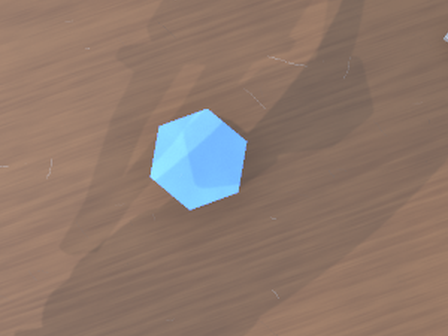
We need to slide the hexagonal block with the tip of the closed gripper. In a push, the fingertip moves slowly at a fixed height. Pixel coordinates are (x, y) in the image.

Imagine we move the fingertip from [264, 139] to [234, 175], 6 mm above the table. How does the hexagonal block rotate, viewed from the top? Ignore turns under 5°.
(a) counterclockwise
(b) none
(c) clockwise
c
